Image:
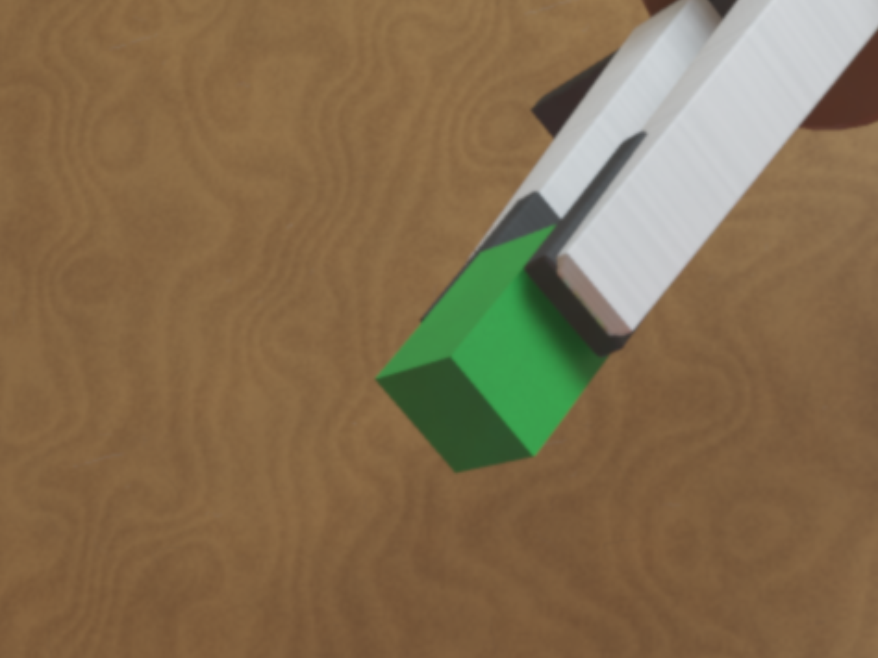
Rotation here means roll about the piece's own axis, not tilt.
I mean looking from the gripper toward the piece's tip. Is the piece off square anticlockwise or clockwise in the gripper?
Anticlockwise

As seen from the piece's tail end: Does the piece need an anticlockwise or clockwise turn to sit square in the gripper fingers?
Clockwise
